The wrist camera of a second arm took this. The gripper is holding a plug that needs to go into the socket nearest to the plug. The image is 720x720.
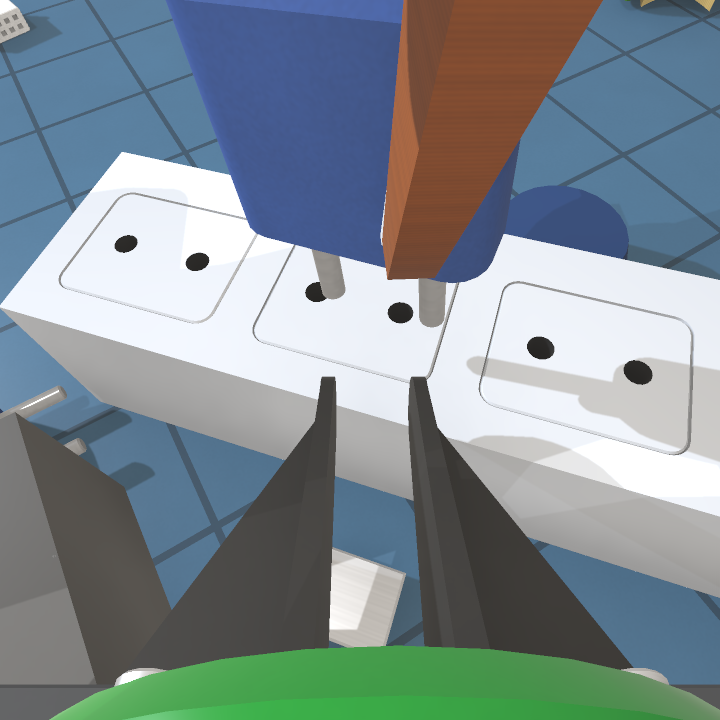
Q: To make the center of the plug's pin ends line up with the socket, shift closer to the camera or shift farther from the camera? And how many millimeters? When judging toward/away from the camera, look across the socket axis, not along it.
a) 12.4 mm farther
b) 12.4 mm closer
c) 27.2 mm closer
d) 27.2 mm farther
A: a
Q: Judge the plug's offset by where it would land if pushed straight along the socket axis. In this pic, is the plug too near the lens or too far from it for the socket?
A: Too near
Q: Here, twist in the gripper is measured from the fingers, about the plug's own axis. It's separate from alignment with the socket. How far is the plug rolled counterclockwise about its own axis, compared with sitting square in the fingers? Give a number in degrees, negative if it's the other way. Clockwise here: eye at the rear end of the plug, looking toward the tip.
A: -28
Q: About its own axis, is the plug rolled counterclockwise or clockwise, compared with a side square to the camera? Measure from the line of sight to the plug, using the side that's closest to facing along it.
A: clockwise
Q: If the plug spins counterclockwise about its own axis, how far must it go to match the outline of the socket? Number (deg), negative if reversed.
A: 5
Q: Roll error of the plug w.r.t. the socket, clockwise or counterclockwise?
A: clockwise
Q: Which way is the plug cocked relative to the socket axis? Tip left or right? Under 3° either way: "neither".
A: right
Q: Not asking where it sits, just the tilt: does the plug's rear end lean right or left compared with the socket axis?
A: left
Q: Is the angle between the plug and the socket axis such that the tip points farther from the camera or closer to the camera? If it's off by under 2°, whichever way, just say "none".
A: closer
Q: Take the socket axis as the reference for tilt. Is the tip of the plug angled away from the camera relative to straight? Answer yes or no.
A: no
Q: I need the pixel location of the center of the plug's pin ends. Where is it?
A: (381, 305)
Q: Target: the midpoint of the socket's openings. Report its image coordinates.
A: (358, 302)
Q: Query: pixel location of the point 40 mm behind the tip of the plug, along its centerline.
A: (358, 92)
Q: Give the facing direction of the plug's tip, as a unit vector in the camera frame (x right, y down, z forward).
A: [0.10, 0.54, 0.84]
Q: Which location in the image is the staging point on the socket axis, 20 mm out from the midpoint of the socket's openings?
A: (354, 238)
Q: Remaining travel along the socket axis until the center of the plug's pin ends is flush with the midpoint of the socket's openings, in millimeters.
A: 16.0 mm
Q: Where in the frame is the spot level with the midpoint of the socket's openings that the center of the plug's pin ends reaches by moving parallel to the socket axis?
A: (381, 350)
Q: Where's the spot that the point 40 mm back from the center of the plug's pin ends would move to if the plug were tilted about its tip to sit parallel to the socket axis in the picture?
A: (381, 102)
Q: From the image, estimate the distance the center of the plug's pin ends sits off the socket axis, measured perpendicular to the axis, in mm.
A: 13.2 mm
